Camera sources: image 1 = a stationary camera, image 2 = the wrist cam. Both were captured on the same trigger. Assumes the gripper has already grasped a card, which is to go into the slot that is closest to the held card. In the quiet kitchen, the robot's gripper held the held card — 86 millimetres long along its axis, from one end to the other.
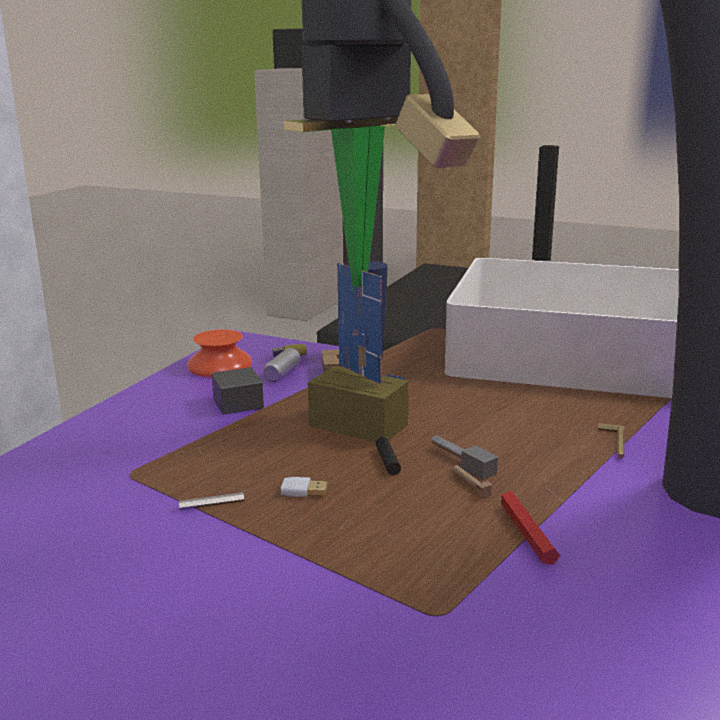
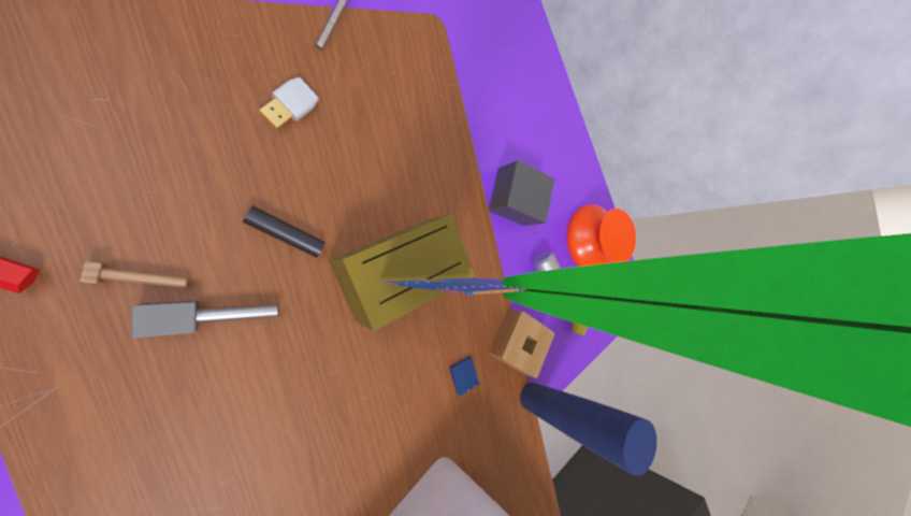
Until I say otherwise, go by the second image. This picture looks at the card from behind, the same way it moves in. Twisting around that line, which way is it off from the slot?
Clockwise.

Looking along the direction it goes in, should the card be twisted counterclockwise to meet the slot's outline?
Yes.

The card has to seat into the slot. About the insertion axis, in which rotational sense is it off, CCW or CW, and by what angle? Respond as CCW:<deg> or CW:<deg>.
CW:22

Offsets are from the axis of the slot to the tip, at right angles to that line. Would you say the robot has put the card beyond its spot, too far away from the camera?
Yes

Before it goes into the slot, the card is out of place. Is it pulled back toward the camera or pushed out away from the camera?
Pushed out

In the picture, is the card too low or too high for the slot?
It's too high in the picture.

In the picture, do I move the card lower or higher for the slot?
Move it lower in the picture.
